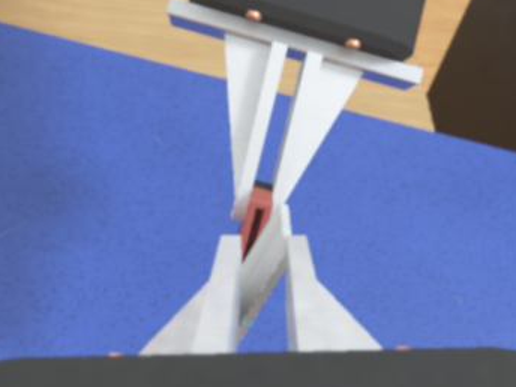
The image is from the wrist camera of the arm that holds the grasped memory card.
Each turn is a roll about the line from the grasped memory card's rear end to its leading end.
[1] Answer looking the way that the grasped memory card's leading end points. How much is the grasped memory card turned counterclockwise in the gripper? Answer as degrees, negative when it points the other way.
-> -30
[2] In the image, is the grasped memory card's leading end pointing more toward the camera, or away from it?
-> Away
